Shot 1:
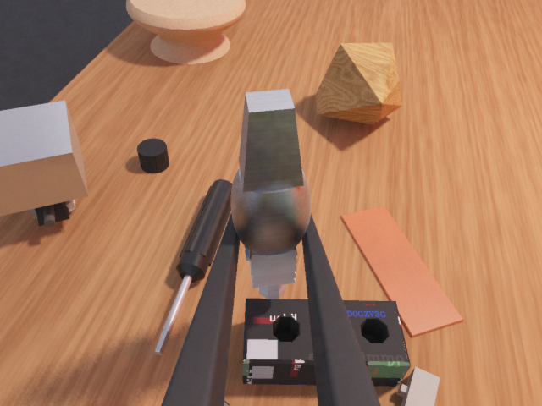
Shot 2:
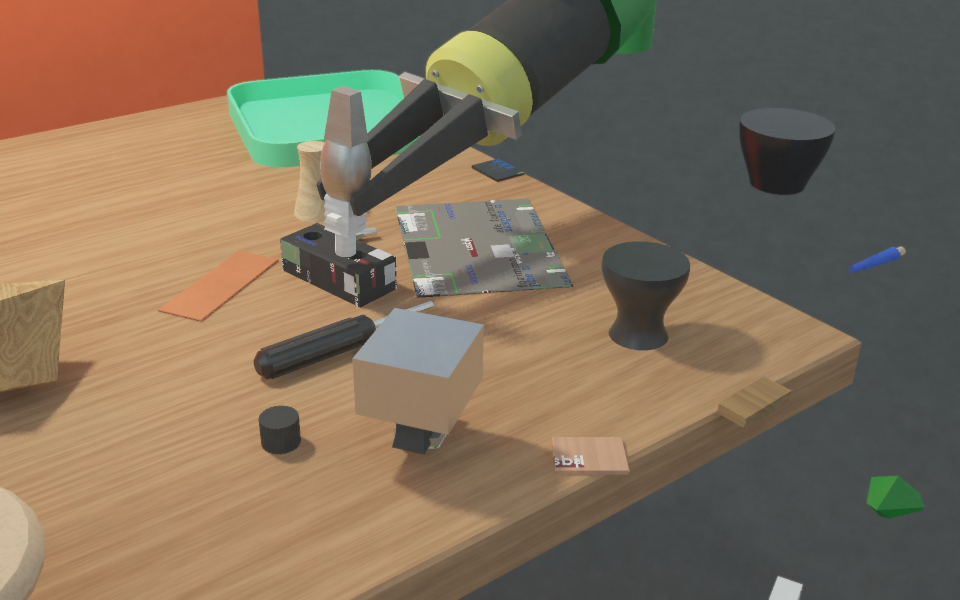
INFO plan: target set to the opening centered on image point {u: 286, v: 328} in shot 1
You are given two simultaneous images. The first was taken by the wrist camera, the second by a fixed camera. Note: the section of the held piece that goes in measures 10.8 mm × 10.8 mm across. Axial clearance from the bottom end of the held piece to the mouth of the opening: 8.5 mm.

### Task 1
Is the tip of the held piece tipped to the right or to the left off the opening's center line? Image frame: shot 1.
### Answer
Right
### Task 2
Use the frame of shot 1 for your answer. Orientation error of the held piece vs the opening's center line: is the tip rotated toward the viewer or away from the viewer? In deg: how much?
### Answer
Away, 2°
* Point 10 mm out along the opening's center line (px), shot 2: [355, 238]
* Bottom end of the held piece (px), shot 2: [345, 252]
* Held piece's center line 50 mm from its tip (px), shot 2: [345, 168]
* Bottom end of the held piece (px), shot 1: [271, 288]
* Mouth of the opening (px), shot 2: [356, 254]
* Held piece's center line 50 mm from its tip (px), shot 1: [270, 208]
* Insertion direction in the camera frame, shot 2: [-0.02, 0.87, 0.49]
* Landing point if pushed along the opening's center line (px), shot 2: [346, 266]
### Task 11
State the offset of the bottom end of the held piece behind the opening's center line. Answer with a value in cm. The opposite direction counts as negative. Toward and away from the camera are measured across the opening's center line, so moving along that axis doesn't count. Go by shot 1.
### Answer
1.30
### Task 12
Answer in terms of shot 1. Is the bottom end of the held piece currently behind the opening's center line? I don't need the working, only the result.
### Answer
Yes
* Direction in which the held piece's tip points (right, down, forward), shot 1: [0.01, 0.68, 0.74]
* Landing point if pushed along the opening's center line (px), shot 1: [270, 299]
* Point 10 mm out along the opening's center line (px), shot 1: [287, 316]
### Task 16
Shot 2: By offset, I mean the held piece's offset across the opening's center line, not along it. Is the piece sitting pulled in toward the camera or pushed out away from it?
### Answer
Pulled in toward the camera, 13.8 mm.
